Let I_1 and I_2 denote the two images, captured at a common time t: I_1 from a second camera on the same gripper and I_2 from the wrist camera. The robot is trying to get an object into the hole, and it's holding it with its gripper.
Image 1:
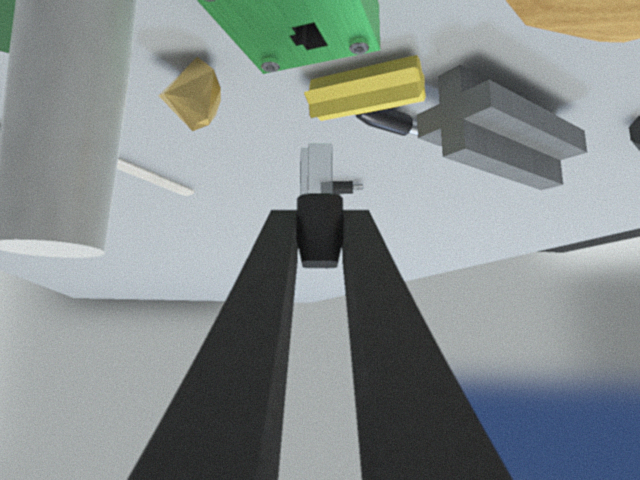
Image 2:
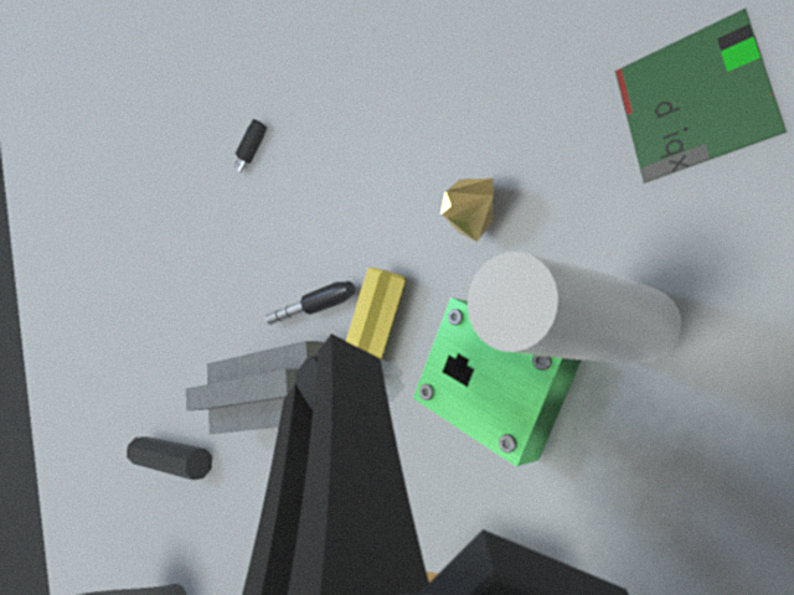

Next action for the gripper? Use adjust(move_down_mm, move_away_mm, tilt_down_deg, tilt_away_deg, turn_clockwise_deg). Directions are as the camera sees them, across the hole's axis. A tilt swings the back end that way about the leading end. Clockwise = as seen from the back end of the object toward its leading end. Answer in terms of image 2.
adjust(-2.7, -1.6, 0, 1, -20)
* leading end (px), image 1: (320, 150)
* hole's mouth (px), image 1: (310, 36)
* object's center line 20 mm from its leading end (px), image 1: (320, 219)
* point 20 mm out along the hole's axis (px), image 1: (310, 97)
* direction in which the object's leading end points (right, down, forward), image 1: [0.00, -0.97, 0.22]
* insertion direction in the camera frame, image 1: [0.00, -0.98, 0.21]
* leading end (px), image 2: (389, 380)
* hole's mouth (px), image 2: (457, 370)
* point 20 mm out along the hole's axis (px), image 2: (424, 371)
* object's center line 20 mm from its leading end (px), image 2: (344, 382)
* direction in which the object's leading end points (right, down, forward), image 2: [0.62, 0.10, 0.78]
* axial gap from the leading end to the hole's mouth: 37 mm
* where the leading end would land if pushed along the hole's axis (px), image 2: (454, 378)
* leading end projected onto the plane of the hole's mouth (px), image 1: (320, 35)
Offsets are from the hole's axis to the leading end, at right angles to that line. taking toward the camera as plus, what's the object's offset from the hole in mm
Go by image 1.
+1 mm
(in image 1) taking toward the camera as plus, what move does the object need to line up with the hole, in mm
-1 mm
